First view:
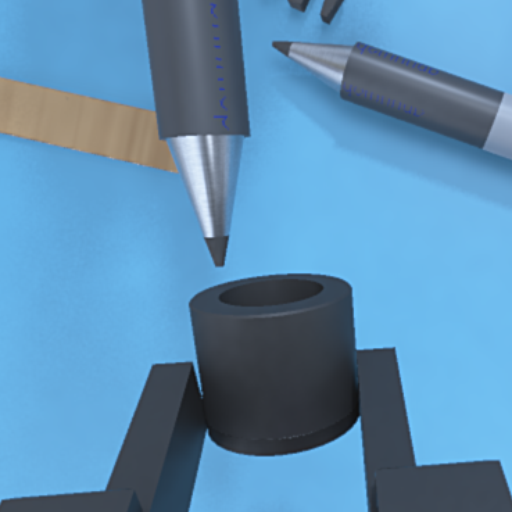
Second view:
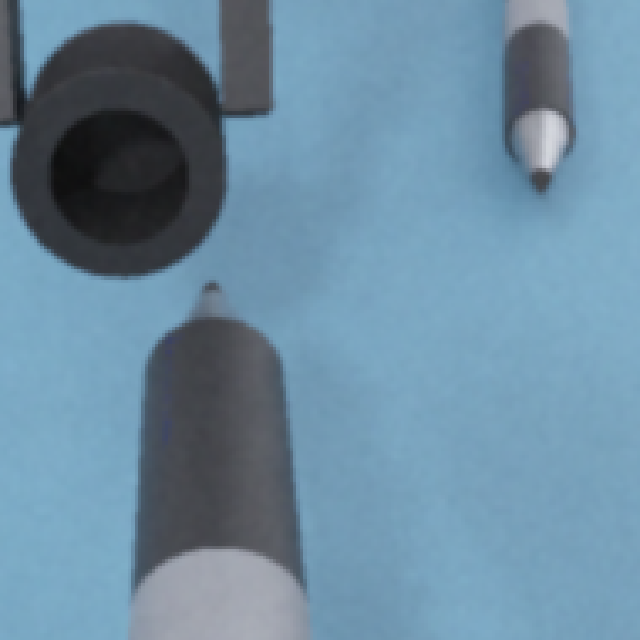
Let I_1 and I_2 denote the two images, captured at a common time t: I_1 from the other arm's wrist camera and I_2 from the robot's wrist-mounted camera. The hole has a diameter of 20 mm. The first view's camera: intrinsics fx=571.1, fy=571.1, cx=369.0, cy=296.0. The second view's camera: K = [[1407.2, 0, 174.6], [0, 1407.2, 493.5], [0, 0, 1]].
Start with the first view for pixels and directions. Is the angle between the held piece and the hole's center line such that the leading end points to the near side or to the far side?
Near side
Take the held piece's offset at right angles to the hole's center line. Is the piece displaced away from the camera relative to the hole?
Yes
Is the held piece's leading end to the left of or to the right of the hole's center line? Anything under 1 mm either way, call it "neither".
Left
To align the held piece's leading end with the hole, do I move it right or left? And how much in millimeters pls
Right, 9.7 mm
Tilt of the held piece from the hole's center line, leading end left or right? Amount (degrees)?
Left, 1.0 degrees
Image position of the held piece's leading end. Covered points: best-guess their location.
[219, 266]
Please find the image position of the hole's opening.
[271, 291]
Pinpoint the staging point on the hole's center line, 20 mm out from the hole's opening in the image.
[260, 186]
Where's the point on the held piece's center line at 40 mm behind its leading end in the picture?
[198, 71]
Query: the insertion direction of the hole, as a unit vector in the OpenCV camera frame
[0.06, 0.96, 0.27]
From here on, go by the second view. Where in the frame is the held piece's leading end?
[211, 286]
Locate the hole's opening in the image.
[118, 178]
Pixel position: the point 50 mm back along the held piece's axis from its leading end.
[216, 478]
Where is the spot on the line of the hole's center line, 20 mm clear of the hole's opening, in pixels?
[113, 231]
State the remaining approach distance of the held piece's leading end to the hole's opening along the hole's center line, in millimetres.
2.4 mm
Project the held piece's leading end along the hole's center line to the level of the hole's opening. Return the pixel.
[211, 280]
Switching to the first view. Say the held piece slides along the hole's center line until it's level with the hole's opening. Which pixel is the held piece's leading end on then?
[221, 277]
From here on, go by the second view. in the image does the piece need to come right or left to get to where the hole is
left
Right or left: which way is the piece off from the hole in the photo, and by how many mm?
Right, 13.8 mm
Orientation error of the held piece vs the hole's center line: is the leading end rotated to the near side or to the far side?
Near side
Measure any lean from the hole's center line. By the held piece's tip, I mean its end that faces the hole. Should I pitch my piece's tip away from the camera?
Yes.
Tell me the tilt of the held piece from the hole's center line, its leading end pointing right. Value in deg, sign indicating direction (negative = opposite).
0.4
